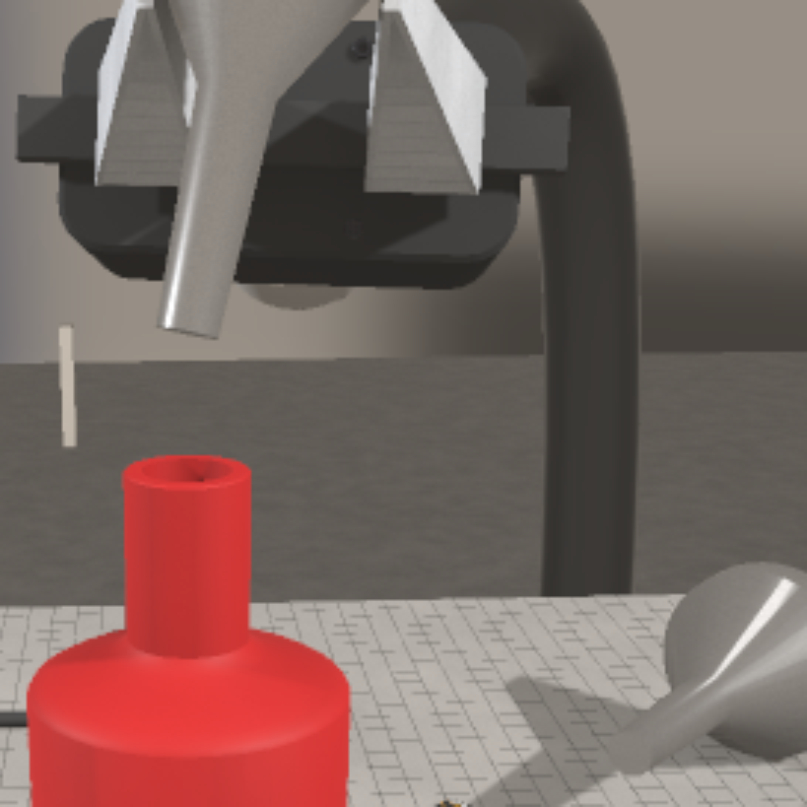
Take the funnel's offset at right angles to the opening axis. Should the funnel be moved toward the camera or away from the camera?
toward the camera
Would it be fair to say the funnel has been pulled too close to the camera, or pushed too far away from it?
pushed
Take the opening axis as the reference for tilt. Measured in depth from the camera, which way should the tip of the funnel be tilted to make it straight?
Away from the camera
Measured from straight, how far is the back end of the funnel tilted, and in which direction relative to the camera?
13.5°, away from the camera
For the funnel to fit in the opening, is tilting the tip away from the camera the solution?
Yes
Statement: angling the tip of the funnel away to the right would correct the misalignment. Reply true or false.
true
